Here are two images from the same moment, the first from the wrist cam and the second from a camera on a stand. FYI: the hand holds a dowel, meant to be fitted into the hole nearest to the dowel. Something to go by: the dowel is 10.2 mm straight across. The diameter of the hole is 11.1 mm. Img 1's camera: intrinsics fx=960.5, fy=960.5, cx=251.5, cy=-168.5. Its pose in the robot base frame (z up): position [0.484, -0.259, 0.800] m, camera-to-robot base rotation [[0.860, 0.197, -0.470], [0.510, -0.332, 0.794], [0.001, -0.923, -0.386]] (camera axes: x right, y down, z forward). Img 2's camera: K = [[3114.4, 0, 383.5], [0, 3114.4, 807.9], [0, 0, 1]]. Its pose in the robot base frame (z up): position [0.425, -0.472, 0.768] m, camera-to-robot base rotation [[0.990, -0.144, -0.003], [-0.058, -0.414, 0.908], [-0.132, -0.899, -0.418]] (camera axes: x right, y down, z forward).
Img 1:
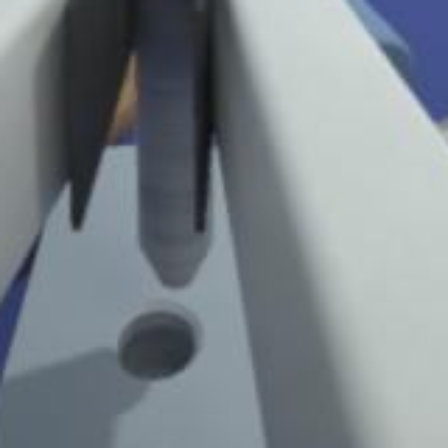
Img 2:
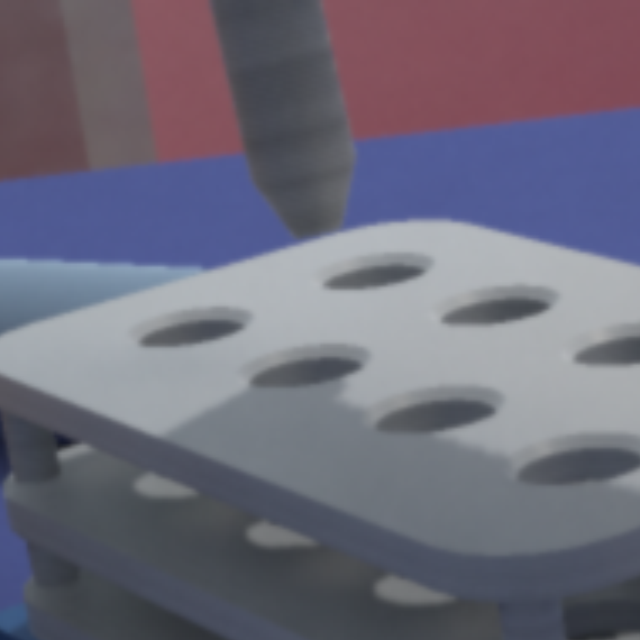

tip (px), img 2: (318, 233)
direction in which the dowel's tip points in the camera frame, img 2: [0.22, 0.94, 0.27]
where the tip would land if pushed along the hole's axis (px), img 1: (179, 343)
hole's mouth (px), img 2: (304, 365)
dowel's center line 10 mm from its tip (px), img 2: (294, 127)

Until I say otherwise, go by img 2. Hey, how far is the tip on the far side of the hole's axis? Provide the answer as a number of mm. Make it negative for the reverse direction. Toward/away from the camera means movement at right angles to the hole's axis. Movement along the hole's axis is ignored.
1.1

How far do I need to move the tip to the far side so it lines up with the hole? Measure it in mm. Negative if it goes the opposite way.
-1.1
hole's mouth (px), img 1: (156, 339)
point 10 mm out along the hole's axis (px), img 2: (289, 264)
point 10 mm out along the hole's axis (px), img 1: (153, 286)
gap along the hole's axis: 12.3 mm
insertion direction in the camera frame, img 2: [0.13, 0.90, 0.42]
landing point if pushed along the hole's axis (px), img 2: (336, 357)

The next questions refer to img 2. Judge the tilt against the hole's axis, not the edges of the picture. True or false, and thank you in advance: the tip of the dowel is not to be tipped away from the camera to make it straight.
False

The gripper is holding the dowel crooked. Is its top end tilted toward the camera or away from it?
away
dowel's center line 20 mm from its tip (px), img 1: (175, 143)

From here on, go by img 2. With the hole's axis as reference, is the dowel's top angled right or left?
left
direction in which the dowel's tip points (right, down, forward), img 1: [-0.01, 0.98, 0.22]
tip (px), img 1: (176, 277)
